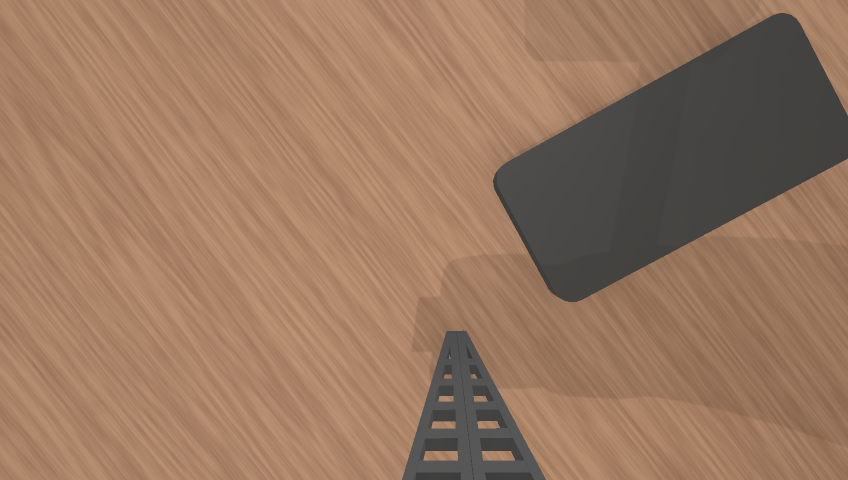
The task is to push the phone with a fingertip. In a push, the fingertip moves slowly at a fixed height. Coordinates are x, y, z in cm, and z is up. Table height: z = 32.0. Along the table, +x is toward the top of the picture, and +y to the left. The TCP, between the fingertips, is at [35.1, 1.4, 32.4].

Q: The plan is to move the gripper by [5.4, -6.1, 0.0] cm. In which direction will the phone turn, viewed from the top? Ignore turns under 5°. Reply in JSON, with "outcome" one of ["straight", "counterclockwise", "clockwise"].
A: {"outcome": "straight"}

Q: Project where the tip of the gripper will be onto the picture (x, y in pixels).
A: [600, 210]

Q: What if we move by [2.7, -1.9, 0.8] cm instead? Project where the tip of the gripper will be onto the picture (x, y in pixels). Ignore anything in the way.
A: [503, 277]
